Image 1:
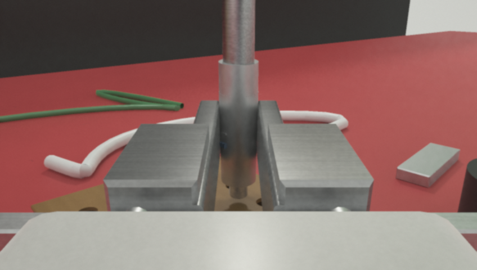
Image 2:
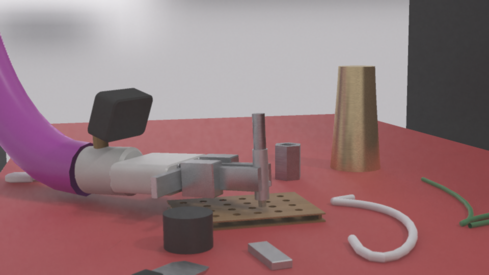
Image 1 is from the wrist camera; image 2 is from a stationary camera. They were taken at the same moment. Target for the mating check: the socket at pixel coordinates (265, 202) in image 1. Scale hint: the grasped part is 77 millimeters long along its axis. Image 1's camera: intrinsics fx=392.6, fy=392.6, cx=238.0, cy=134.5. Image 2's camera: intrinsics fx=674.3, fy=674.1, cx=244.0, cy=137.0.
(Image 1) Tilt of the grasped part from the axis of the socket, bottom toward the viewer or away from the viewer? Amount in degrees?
2° away
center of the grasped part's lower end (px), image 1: (238,194)
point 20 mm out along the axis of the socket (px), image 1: (266,150)
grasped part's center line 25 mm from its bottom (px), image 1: (238,129)
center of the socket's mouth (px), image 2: (257,212)
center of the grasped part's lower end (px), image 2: (262,206)
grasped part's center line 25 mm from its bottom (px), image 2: (261,176)
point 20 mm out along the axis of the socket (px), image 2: (257,188)
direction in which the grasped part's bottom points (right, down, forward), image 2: [0.05, 0.99, 0.12]
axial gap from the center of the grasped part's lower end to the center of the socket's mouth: 3.2 mm
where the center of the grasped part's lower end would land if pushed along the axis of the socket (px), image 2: (262,210)
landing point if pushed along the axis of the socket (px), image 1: (238,202)
